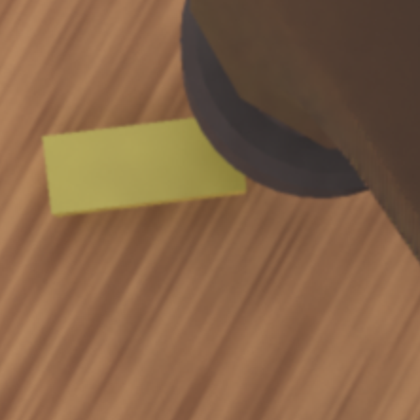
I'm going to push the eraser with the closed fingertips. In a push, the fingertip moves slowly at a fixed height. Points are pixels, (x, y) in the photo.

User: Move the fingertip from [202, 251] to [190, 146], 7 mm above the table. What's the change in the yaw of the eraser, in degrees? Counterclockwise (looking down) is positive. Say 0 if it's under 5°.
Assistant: 41
